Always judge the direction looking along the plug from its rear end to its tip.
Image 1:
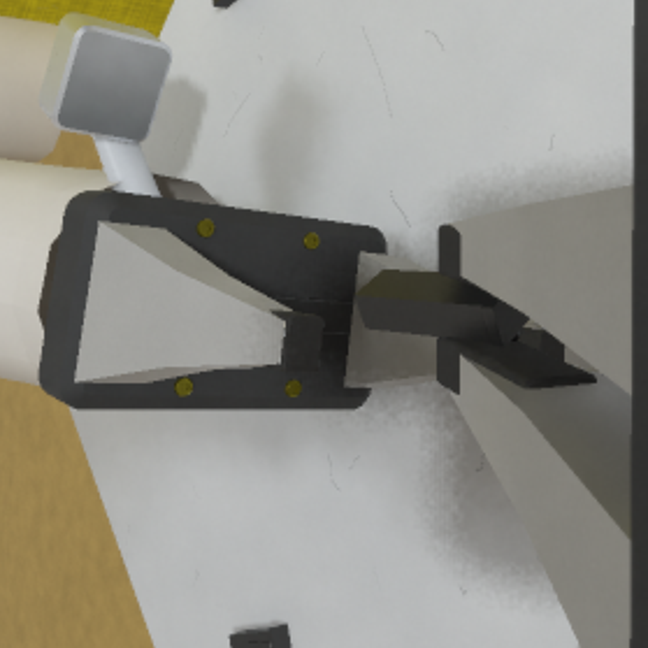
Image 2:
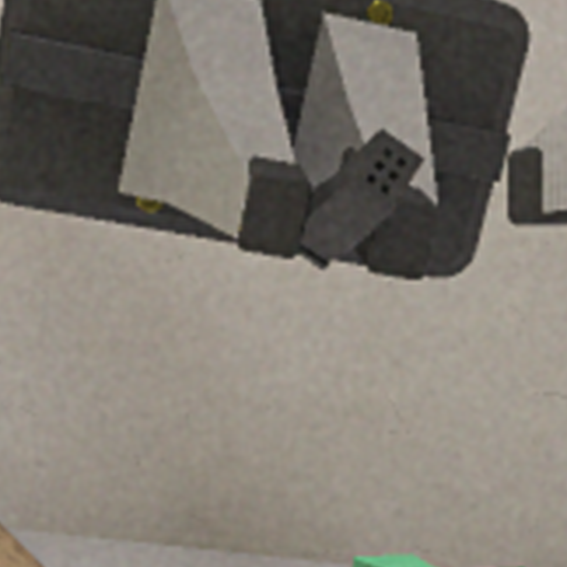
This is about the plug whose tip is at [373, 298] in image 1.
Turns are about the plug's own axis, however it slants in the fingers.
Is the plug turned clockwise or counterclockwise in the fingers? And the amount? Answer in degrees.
counterclockwise, 25 degrees
